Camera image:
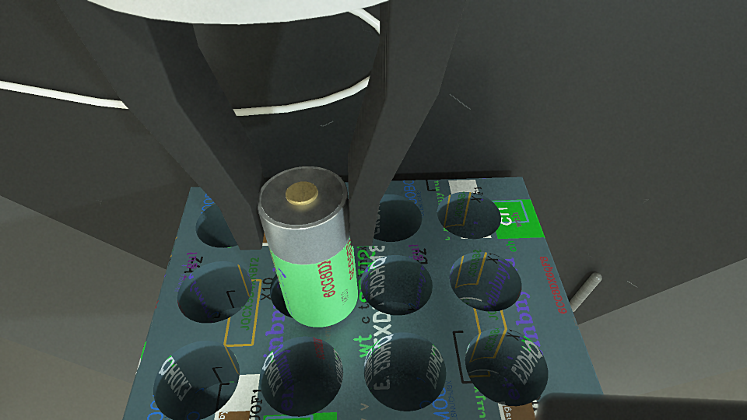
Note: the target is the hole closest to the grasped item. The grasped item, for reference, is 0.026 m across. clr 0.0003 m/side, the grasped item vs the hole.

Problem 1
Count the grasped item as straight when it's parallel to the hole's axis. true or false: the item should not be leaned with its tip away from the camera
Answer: false
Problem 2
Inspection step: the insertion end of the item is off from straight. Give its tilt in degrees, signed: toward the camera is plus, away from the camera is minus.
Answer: 2°
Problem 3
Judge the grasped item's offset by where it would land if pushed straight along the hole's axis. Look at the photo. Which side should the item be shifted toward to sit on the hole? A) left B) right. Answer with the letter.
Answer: A
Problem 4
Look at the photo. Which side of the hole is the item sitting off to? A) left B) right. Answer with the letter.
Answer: B
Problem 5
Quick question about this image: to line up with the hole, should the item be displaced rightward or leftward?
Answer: It should be displaced leftward.
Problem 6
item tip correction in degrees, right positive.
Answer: -2
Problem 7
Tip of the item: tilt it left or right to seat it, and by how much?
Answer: Left by 2°
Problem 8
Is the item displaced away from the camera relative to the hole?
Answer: No
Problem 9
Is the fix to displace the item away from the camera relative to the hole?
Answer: Yes
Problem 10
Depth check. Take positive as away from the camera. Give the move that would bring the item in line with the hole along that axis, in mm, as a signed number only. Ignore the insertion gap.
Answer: +6.0
